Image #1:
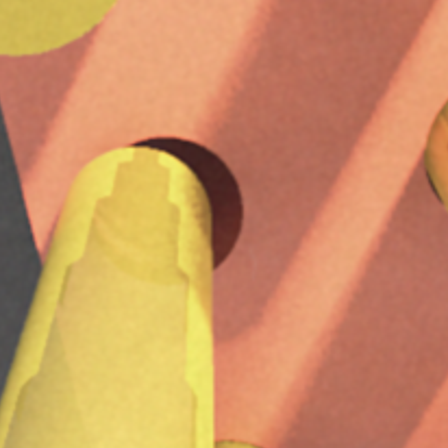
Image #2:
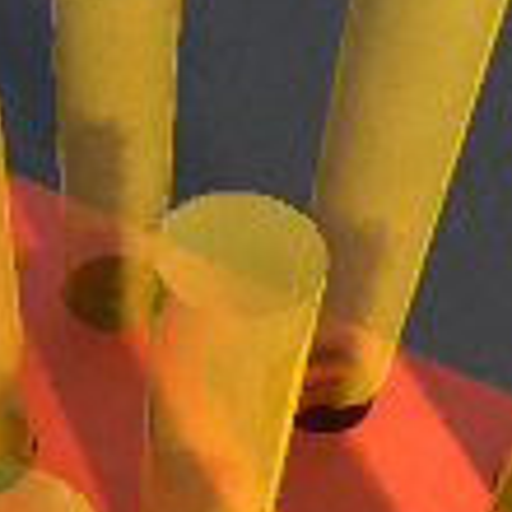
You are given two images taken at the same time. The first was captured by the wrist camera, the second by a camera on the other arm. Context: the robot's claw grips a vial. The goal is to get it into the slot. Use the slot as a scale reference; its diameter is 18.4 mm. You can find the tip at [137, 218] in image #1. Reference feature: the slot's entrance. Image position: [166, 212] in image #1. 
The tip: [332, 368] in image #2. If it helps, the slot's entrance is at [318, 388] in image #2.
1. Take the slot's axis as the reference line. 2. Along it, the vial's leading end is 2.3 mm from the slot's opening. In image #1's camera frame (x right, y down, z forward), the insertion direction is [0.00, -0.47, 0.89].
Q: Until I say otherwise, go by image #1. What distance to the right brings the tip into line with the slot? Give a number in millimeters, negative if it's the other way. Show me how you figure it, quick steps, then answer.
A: Tip at [137, 218], slot at [166, 212]
Gap along the axis ≈ 2.3 mm
Pushed straight in, it lands at [138, 213]
Its miss has a component of 27.9 px to the left
Scale that way ≈ 8.4 px/mm
Offset = 27.9 / 8.4 = 3.3 mm
Answer: 3.3

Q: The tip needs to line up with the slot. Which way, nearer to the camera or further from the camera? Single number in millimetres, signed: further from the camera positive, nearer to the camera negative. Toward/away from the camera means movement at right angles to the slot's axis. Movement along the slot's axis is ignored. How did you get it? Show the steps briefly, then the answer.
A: Image #1: tip at [137, 218], slot at [166, 212]
Image #2: tip at [332, 368], slot at [318, 388]
Let g be the gap along the axis, d the offset away from image #1's camera, and s the offset to the right in image #1
s ≈ -3.3 mm
In image #1 it looks 1.1 mm out along the axis: 0.3 g + 0.95 d + 0.03 s = 1.1
In image #2 it looks 3.8 mm out along the axis: 0.63 g + 0.44 d - 0.64 s = 3.8
Solving: g = 2.3 mm, d = 0.5 mm
Answer: -0.5

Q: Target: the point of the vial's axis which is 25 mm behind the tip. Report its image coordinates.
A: [126, 293]

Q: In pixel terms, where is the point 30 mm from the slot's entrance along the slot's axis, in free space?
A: [156, 302]

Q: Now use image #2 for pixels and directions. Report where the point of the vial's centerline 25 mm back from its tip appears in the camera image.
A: [359, 262]

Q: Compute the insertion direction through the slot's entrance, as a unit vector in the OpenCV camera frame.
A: [-0.02, 0.61, 0.80]

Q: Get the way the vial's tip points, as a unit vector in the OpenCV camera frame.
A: [-0.01, 0.60, 0.80]

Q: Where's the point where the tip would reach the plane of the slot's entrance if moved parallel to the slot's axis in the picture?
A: [330, 377]
